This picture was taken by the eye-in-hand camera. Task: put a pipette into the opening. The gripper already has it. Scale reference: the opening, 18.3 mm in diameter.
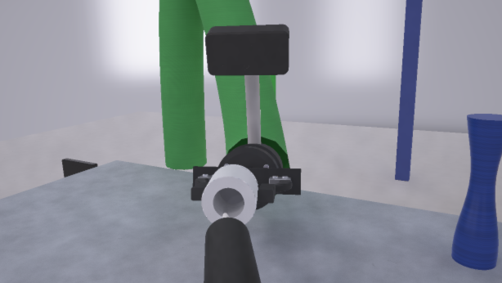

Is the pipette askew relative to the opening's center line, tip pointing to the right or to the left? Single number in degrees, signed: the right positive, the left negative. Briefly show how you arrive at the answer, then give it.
Tip at x=225, y=215
50 mm back along its center line: x=230, y=262
If it were straight, that would be at x=210, y=259
The difference has a component of 19.8 px to the right
At about 2.62 px/mm, that's 19.8 / 2.62 = 7.6 mm
Its back end leans asin(7.6 / 50) = 9° that way, so its tip points to the left
Answer: -9
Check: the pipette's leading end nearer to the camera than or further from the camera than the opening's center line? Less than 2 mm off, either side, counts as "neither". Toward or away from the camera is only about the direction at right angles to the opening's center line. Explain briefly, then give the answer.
Tip at x=225, y=215, opening at x=228, y=203
Gap along the axis ≈ 27.8 mm
Pushed straight in, it lands at x=230, y=198
Its miss has a component of 4.9 px nearer to the camera
Scale that way ≈ 1.66 px/mm
Offset = 4.9 / 1.66 = 3.0 mm
Answer: Nearer
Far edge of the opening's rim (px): x=223, y=217
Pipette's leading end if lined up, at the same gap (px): x=222, y=220
